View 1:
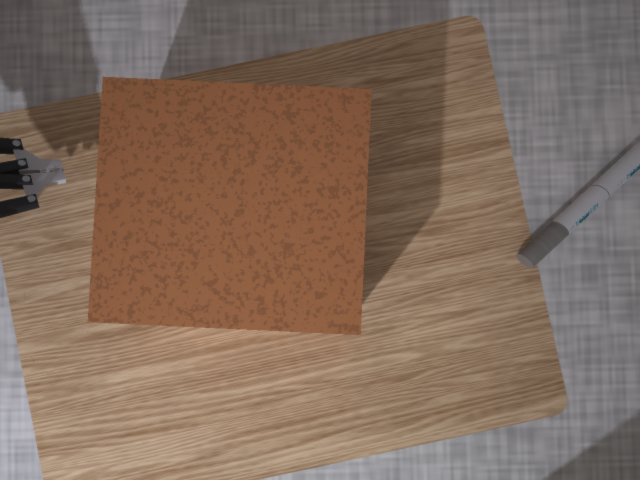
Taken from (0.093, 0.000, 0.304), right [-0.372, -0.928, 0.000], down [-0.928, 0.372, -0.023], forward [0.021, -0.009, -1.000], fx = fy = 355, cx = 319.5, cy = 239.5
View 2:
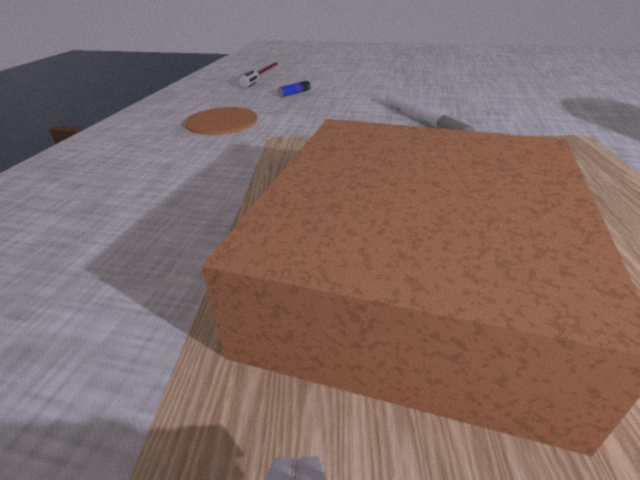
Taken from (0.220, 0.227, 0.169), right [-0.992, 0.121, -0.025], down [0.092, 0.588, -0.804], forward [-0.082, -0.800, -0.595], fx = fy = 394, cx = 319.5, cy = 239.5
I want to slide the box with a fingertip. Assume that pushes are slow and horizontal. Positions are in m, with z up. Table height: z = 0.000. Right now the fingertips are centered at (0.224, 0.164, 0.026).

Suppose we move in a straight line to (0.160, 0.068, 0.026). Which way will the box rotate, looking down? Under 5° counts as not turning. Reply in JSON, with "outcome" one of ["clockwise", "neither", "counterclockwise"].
{"outcome": "neither"}

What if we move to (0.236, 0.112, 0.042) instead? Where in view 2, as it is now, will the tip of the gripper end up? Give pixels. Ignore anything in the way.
(257, 326)
